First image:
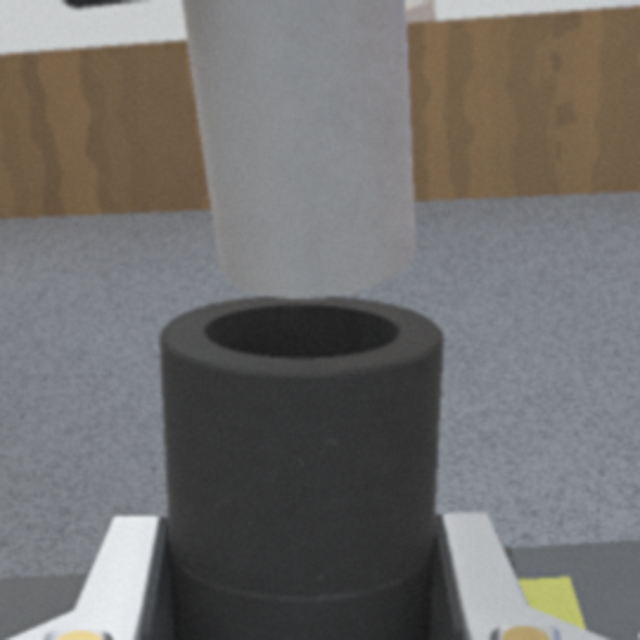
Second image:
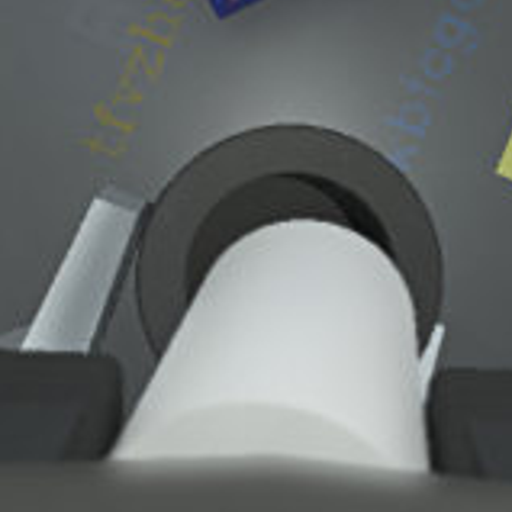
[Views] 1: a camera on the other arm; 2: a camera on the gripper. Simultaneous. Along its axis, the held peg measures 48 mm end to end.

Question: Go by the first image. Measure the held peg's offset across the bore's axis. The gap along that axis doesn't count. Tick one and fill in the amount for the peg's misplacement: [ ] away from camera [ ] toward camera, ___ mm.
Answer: Toward camera, 3.6 mm
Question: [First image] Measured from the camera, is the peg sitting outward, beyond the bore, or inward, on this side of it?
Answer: Inward
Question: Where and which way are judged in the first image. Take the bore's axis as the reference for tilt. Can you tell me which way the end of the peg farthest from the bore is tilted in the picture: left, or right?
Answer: Left
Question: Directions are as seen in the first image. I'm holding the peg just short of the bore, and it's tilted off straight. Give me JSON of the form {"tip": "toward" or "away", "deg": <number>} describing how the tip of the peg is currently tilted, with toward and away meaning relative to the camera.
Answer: {"tip": "away", "deg": 13.5}
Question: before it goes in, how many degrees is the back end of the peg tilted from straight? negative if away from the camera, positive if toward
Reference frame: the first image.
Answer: +13.5°
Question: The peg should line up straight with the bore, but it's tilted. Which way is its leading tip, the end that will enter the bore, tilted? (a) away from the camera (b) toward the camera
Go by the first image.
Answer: a
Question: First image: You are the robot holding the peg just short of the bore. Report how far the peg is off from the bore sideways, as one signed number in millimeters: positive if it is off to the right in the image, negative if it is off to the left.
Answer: +1.6 mm
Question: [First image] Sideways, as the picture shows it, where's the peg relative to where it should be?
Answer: Too far right
